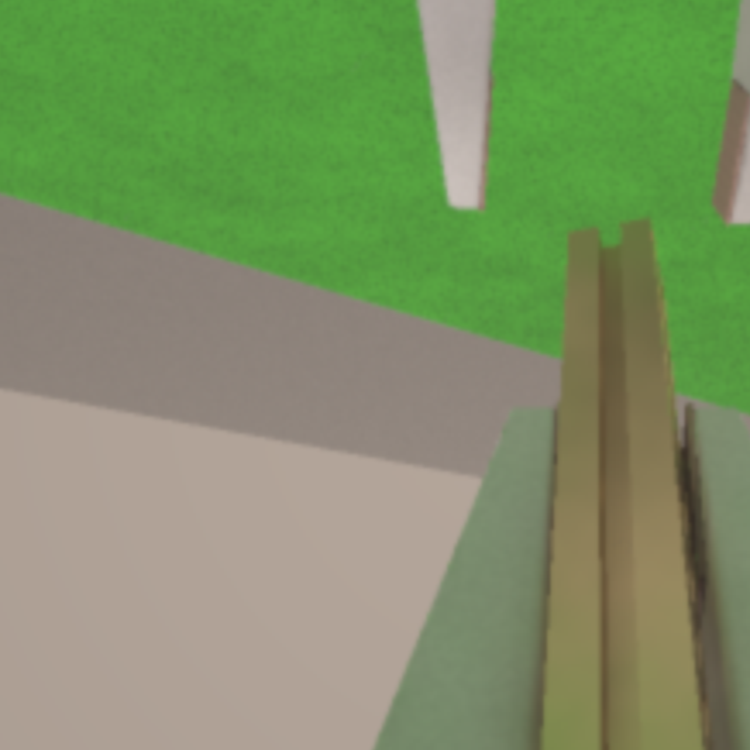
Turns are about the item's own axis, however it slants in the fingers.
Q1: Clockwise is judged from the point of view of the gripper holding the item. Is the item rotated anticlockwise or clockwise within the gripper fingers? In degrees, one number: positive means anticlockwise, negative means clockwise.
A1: 11
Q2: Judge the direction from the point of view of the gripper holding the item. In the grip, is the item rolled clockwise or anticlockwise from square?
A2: anticlockwise
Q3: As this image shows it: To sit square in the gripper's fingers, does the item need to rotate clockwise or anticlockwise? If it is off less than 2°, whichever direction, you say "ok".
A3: clockwise
